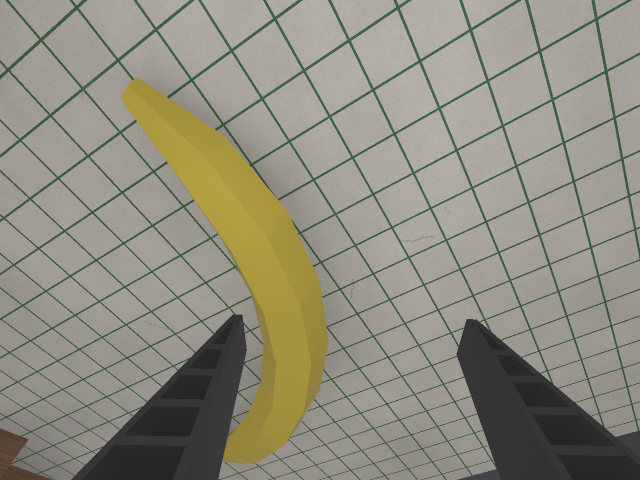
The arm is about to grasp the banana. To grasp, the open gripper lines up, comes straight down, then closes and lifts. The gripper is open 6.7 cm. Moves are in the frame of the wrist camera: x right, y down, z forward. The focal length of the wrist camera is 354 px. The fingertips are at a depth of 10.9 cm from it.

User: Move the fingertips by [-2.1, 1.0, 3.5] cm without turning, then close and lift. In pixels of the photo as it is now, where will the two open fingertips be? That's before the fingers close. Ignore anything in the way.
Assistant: [213, 333] and [376, 337]

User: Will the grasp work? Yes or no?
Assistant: Yes
